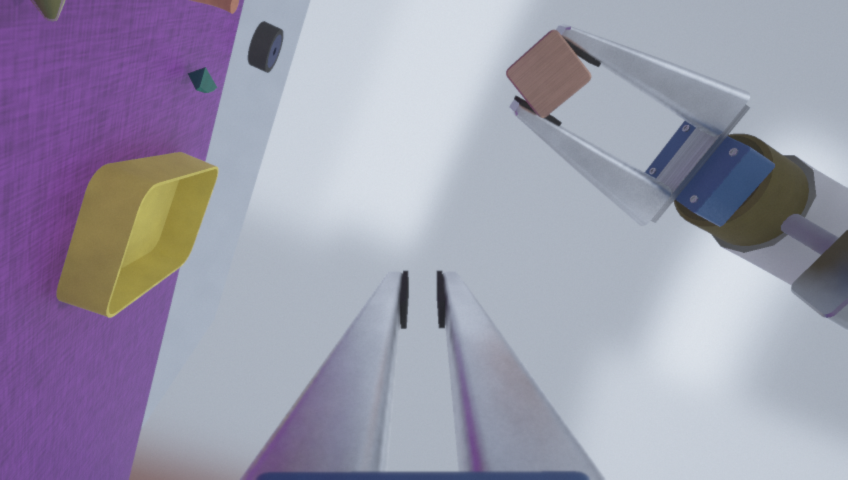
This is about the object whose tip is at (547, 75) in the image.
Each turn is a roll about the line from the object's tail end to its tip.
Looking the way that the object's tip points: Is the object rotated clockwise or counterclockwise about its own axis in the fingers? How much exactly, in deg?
counterclockwise, 19°
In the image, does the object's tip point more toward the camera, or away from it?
toward
